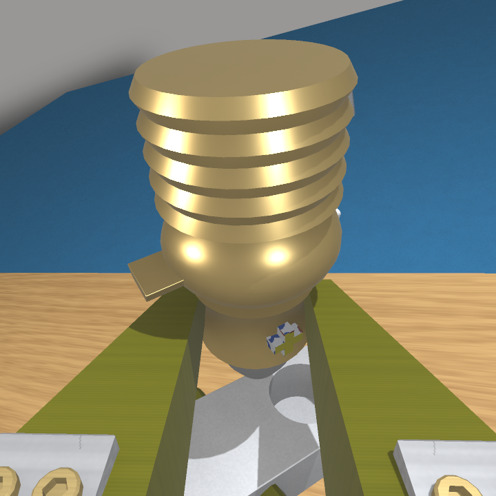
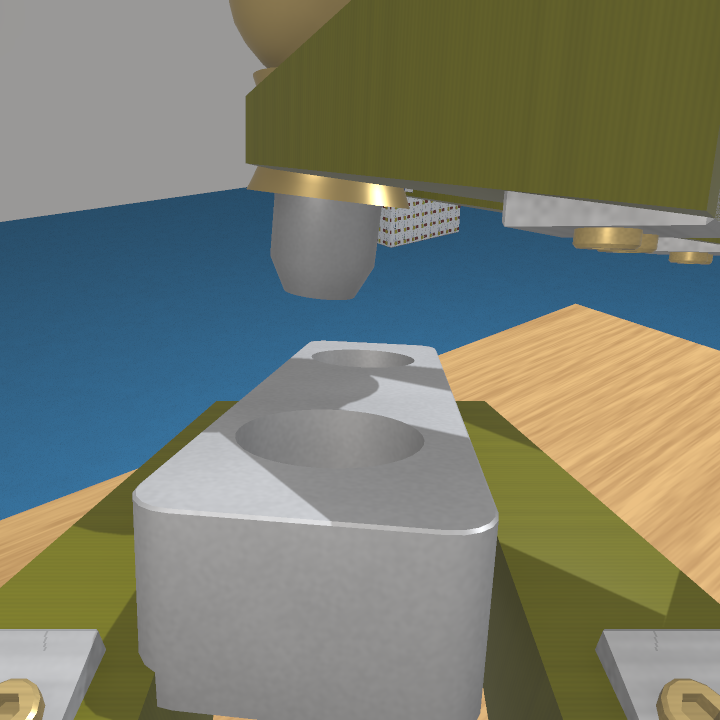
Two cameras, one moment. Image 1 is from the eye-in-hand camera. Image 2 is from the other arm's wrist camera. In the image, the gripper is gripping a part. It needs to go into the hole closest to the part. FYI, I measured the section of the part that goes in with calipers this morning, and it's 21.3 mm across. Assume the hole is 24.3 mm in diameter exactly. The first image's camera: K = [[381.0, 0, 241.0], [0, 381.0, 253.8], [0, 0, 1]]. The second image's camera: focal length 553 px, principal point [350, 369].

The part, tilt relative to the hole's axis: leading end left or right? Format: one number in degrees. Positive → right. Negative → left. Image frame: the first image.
1
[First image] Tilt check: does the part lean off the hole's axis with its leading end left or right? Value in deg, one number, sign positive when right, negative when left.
1
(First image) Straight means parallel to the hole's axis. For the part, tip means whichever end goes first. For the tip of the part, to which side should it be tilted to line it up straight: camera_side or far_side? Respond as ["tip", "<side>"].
["tip", "camera_side"]
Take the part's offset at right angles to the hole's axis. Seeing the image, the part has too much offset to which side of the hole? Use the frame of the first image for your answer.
The left
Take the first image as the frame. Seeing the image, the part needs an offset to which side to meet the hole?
The right
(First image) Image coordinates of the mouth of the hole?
[304, 391]
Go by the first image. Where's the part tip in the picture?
[257, 358]
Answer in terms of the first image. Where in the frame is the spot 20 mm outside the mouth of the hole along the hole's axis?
[308, 350]
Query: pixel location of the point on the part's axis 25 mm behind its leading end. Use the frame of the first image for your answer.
[254, 306]
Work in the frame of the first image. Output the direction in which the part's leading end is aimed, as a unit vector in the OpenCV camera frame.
[0.06, 0.77, 0.64]
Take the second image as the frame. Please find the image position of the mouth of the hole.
[363, 357]
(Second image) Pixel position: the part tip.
[319, 292]
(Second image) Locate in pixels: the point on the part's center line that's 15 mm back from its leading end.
[326, 218]
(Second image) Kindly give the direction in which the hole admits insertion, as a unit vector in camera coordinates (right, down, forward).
[-0.04, 0.98, 0.19]
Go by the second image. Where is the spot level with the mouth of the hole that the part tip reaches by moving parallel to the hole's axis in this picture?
[317, 366]
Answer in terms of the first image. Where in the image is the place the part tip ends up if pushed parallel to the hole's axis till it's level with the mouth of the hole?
[257, 390]
